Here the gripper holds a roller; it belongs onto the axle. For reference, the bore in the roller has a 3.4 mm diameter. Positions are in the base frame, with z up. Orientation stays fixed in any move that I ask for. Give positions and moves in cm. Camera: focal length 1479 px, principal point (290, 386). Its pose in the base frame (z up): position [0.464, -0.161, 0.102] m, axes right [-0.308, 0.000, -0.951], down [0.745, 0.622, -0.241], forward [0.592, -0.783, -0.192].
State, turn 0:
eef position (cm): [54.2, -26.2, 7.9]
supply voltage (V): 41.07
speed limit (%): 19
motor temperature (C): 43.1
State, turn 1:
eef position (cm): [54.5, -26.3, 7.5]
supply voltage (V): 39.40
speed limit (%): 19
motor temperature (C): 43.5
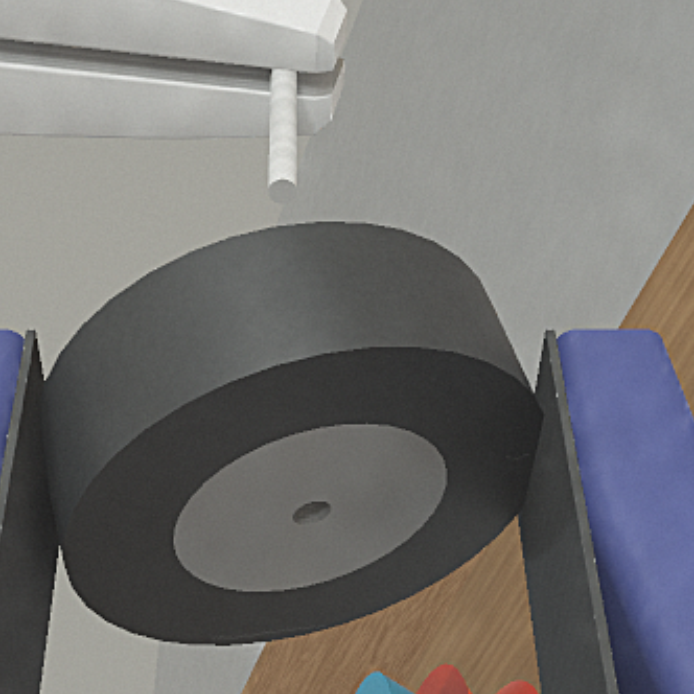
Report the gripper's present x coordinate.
54.5
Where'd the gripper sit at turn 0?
[54.2, -26.2, 7.9]
